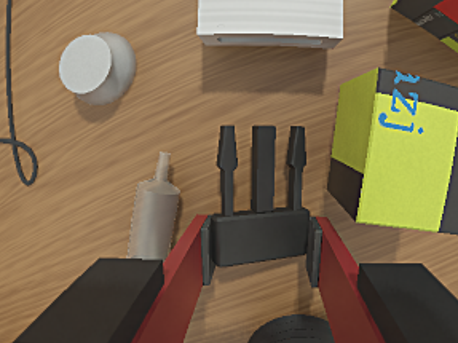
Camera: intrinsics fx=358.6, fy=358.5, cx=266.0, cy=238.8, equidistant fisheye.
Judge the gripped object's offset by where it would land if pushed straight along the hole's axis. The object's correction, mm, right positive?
1.2 mm
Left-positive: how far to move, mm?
-1.2 mm
